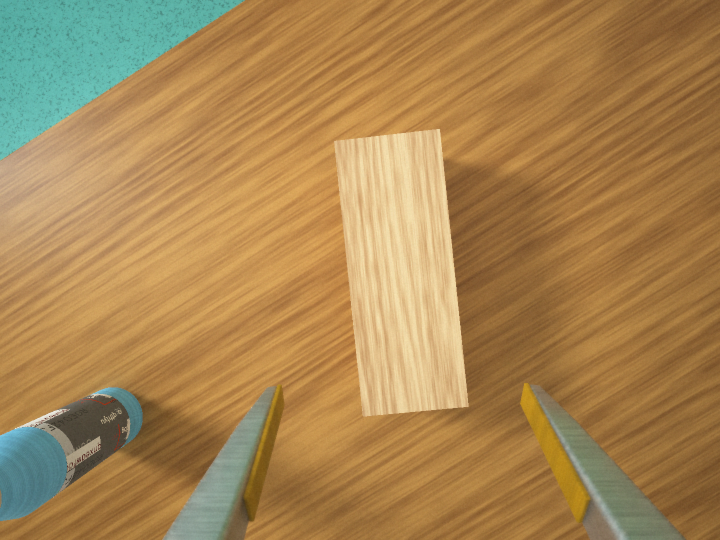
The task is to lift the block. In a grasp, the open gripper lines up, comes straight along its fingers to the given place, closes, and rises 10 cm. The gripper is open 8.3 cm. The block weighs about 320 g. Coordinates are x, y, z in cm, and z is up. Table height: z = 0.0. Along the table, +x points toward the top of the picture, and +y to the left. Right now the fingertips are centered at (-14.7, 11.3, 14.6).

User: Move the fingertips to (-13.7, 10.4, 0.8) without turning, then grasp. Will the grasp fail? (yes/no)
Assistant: no
